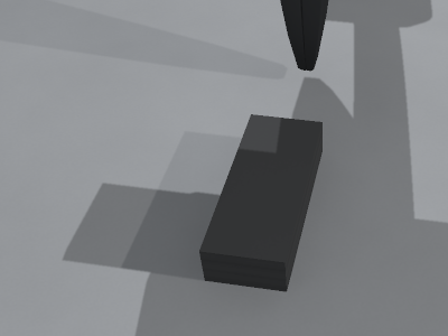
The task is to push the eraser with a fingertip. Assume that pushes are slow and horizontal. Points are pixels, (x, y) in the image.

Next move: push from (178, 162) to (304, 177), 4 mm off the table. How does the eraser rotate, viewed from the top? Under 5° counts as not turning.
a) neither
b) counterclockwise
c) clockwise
c
